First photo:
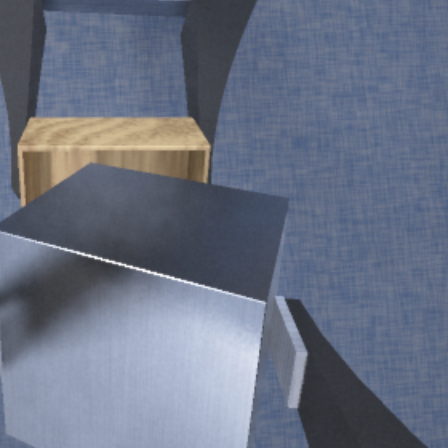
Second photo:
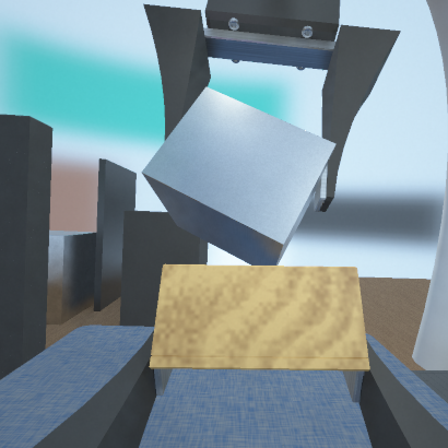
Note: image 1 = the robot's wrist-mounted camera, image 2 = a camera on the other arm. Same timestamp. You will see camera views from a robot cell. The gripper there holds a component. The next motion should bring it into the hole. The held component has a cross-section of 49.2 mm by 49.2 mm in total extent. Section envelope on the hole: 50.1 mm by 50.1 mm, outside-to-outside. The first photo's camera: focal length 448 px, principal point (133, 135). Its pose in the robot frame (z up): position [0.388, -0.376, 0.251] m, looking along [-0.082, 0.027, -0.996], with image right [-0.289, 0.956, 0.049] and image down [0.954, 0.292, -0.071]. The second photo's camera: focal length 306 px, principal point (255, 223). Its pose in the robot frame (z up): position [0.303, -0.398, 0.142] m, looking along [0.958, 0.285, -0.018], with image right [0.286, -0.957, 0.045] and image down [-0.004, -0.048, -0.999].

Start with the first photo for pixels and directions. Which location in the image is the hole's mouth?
(114, 230)

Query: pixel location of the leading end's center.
(176, 267)

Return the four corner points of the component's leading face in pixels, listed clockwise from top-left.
(90, 162), (290, 197), (265, 377), (91, 320)

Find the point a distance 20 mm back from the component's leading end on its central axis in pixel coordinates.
(148, 316)

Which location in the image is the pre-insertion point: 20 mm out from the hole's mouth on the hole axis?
(116, 273)

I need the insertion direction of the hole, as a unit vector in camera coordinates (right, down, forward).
[-0.07, -0.35, 0.94]

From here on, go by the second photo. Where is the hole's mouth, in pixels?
(258, 285)

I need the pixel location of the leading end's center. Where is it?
(217, 233)

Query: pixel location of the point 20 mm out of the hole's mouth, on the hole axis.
(258, 232)

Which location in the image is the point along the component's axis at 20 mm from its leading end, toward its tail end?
(243, 190)

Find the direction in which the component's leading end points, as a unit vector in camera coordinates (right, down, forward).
[-0.47, 0.83, -0.31]

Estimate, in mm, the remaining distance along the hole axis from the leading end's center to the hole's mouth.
19.1 mm

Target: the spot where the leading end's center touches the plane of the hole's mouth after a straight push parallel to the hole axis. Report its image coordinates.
(214, 284)

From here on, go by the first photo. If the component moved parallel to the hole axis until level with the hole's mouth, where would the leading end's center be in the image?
(166, 227)

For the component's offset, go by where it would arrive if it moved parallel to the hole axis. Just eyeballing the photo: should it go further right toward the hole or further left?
It should go further left.

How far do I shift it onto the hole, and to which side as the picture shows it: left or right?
15.1 mm to the left

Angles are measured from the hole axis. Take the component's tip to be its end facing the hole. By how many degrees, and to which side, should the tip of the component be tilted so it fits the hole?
26° to the left

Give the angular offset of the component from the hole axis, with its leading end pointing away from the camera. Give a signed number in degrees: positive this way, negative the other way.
8
